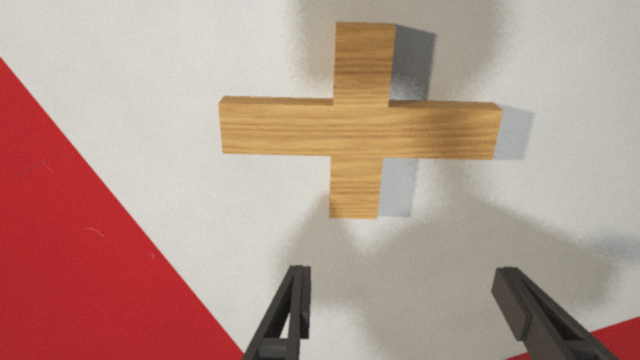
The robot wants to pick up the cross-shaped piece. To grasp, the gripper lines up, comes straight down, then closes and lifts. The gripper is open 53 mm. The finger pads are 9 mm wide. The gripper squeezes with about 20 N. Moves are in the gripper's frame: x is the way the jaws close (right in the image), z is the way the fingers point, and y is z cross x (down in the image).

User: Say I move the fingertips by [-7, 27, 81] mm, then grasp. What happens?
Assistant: It's held firmly, and lifts cleanly.
